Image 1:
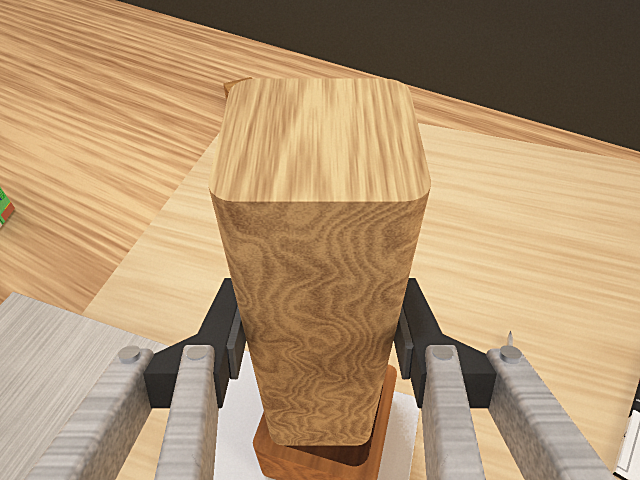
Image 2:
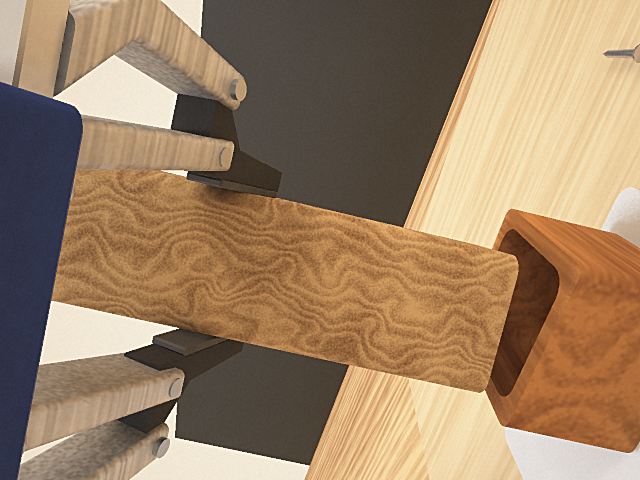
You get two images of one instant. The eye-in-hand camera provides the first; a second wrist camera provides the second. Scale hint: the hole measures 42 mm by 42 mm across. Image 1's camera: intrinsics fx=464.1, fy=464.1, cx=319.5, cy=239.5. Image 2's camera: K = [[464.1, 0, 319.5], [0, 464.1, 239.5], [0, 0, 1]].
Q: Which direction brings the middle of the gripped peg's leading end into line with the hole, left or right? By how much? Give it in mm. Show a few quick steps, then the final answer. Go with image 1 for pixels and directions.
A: Tip at (320, 394), hole at (328, 405)
Gap along the axis ≈ 8.9 mm
Pushed straight in, it lands at (320, 403)
Its miss has a component of 8.4 px left
Scale that way ≈ 2.32 px/mm
Offset = 8.4 / 2.32 = 3.6 mm
=> Right, 3.6 mm
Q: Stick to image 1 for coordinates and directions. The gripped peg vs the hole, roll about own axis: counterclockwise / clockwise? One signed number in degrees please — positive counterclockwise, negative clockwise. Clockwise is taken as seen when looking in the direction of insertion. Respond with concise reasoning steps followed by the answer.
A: Across its tip, its midline runs from (271, 394) to (368, 394)
Matched to the hole, that would run from (274, 382) to (367, 408)
So it's rolled about 16° counterclockwise
=> 16
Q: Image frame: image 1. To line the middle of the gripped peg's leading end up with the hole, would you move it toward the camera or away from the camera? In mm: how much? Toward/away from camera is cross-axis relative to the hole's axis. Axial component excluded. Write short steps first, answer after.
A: Image 1: tip at (320, 394), hole at (328, 405)
Image 2: tip at (475, 311), hole at (506, 307)
Let g be the gap along the axis, d the offset away from image 1's camera, and s the offset to the right in image 1
s ≈ -3.6 mm
In image 1 it looks 4.0 mm out along the axis: 0.37 g + 0.93 d + 0.02 s = 4.0
In image 2 it looks 8.7 mm out along the axis: 0.9 g + 0.43 d - 0.07 s = 8.7
Solving: g = 9.0 mm, d = 0.8 mm
=> Toward, 0.8 mm
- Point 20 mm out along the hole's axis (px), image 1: (329, 386)
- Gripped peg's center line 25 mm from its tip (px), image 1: (320, 368)
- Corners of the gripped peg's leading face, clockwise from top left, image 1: (275, 350), (365, 350), (371, 445), (268, 445)
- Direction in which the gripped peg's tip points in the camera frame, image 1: [0.00, 0.65, 0.76]
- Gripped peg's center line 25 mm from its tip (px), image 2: (398, 294)
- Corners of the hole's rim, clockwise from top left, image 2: (508, 223), (565, 277), (504, 406), (466, 327)
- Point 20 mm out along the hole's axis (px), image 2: (445, 293)
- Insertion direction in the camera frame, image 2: [0.97, 0.23, 0.05]
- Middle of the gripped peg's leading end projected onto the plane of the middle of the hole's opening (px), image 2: (502, 317)
